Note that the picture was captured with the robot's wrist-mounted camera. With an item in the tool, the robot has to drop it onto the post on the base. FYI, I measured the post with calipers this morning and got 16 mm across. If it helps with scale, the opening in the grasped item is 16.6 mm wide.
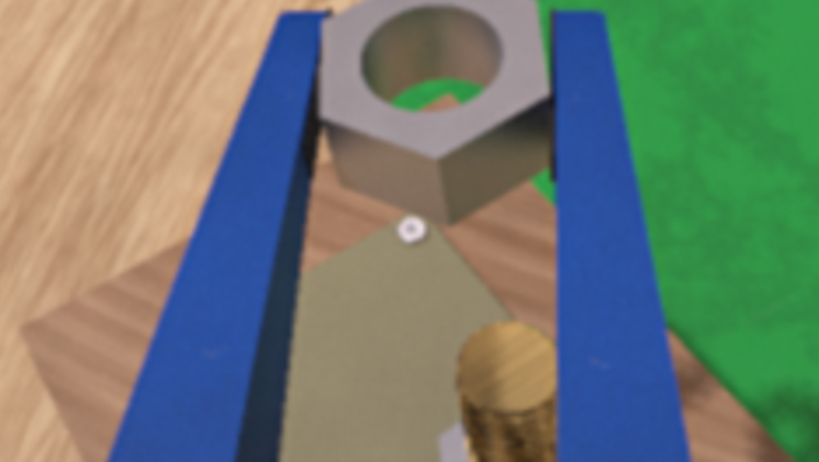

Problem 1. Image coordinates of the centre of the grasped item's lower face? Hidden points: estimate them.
(443, 129)
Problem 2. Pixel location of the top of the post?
(509, 366)
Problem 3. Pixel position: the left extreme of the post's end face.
(458, 371)
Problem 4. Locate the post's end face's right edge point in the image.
(559, 361)
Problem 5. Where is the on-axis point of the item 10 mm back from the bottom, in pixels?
(434, 76)
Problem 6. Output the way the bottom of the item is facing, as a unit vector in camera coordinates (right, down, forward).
[0.04, 0.73, 0.69]
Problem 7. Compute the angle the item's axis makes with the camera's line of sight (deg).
39
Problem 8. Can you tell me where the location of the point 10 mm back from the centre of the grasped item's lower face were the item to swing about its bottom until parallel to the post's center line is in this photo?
(437, 77)
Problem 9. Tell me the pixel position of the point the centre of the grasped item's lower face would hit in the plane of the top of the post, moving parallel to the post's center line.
(462, 289)
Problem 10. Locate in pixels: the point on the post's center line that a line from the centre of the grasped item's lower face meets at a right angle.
(499, 217)
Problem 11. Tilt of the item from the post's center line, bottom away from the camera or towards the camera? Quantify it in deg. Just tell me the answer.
1 degree towards
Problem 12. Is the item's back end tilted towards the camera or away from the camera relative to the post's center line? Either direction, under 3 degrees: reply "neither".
neither
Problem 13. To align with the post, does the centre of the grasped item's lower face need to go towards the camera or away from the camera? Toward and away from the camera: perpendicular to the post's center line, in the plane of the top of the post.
towards
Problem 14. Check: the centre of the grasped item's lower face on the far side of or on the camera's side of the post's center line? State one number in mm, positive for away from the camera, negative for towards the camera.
13.6
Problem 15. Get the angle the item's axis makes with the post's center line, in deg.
2
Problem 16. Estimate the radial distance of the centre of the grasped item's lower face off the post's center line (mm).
14.8
